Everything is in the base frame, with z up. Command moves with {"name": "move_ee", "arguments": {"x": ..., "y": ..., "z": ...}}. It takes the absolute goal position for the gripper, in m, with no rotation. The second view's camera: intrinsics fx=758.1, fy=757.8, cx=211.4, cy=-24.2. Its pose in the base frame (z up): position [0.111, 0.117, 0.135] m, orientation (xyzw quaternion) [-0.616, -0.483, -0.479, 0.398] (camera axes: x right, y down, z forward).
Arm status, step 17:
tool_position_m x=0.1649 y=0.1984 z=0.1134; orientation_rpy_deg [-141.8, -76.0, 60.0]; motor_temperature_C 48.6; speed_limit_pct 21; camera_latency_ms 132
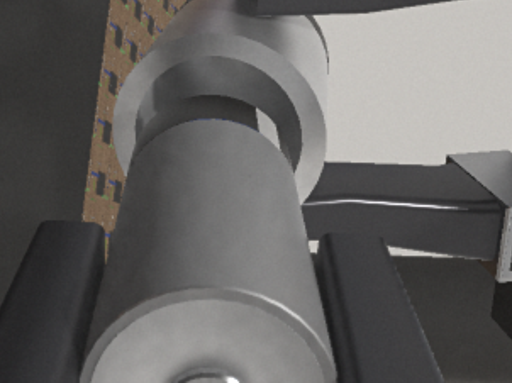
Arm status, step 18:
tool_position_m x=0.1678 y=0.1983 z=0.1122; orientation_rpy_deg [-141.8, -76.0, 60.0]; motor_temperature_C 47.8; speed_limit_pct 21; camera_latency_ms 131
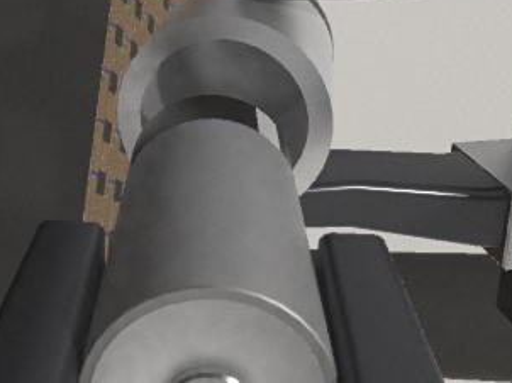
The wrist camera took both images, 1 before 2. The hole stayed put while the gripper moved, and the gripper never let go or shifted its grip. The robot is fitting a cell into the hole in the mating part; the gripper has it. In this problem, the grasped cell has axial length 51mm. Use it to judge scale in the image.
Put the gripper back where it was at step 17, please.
{"name": "move_ee", "arguments": {"x": 0.1649, "y": 0.1984, "z": 0.1134}}
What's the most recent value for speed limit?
21%
